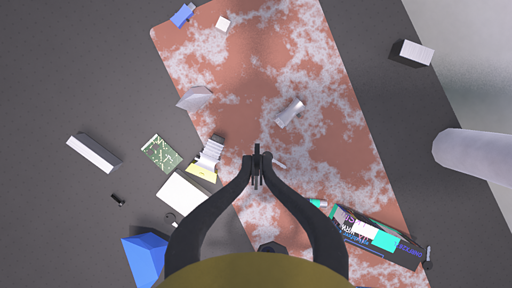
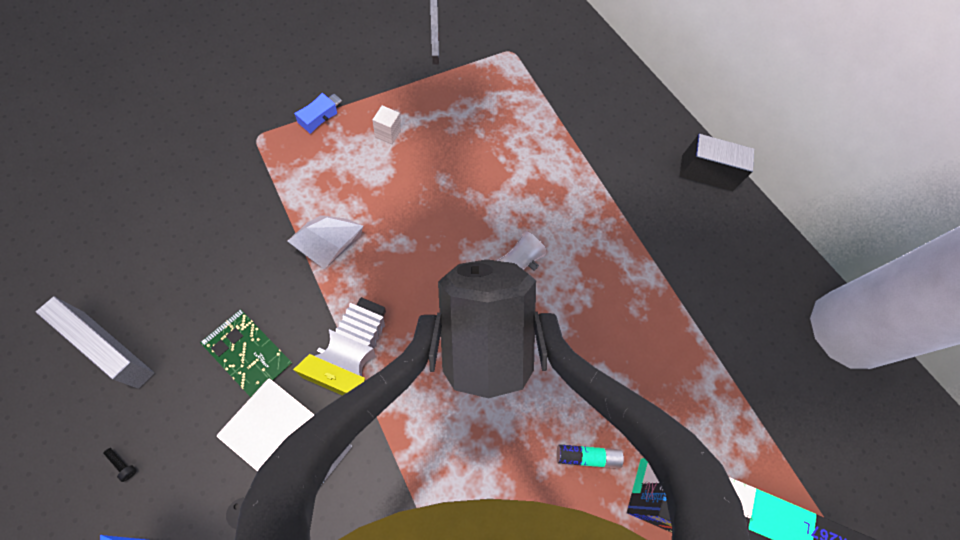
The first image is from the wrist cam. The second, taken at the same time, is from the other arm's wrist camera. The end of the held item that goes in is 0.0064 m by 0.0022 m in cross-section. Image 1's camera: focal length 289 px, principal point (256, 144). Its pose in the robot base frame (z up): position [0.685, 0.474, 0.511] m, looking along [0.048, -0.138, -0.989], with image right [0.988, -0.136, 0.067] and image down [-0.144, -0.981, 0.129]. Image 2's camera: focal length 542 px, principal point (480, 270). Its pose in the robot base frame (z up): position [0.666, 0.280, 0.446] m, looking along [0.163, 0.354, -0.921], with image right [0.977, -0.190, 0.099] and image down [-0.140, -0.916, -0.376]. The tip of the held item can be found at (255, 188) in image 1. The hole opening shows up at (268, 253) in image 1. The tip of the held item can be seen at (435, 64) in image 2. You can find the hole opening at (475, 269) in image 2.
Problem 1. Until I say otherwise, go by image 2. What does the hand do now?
Swing the held item's back end 3° away from the camera, pivoting on its tip. Twist it 4° clockwise, as seen from its back end. Shift the held item 11 mm right and 28 mm towards the camera. Then push it straight in.
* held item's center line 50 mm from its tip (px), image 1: (257, 151)
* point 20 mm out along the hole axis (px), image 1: (268, 245)
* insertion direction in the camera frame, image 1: [0.00, 0.62, 0.79]
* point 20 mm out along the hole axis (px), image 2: (473, 212)
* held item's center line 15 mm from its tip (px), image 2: (434, 15)
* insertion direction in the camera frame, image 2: [0.02, 0.92, 0.38]
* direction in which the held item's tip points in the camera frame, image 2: [0.00, 0.90, 0.43]
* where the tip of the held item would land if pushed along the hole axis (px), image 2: (443, 243)
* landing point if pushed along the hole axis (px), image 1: (255, 222)
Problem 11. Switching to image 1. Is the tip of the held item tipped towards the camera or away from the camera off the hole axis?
away
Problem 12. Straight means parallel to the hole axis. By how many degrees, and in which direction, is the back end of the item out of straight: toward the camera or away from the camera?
3°, toward the camera
